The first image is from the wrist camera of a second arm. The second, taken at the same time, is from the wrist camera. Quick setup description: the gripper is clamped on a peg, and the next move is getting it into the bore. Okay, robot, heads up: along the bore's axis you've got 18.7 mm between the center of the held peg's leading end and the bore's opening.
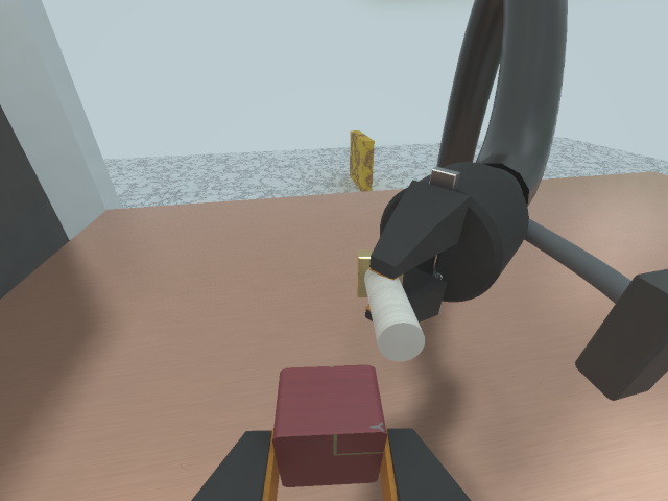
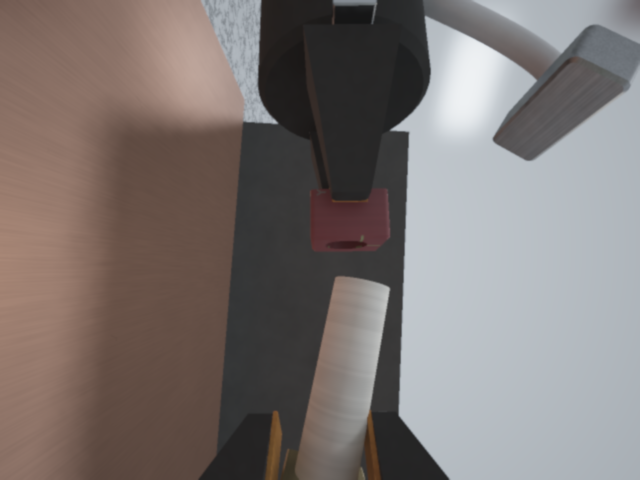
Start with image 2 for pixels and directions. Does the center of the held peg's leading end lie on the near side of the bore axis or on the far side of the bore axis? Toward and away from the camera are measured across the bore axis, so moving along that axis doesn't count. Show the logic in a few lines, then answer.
Image 2: tip at (362, 283), bore at (345, 245)
Image 1: tip at (401, 342), bore at (333, 394)
Let g be the gap along the axis, d the offset away from image 2's camera, and s the offset to the right in image 2
s ≈ 5.6 mm
In image 2 it looks 13.1 mm out along the axis: 0.98 g + 0.19 d = 13.1
In image 1 it looks 27.5 mm across the axis (right is positive): -0.99 d + 0.14 s = 27.5
Solving: g = 18.6 mm, d = -27.0 mm
Answer: near side
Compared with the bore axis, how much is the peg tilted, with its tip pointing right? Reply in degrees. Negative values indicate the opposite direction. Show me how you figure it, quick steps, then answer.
Tip at (362, 283)
50 mm back along its center line: (331, 447)
If it were straight, that would be at (368, 448)
The difference has a component of 37.2 px left
At about 3.34 px/mm, that's 37.2 / 3.34 = 11.1 mm
Its back end leans asin(11.1 / 50) = 13° that way, so its tip points right
Answer: 13
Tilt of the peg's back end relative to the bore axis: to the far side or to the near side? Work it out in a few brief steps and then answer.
If it were straight, the peg would be seen about 86° from end-on
It's seen about 82° from end-on
Its back end leans 86 - 82 = 4° to the near side, so its tip points to the far side
Answer: near side
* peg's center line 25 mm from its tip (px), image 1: (390, 308)
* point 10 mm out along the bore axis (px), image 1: (331, 369)
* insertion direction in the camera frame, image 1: [0.05, 0.57, -0.82]
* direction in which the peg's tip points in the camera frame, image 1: [0.00, 0.37, -0.93]
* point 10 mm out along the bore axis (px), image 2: (346, 267)
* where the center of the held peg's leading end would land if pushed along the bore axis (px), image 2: (359, 229)
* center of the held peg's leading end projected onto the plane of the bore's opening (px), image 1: (413, 386)
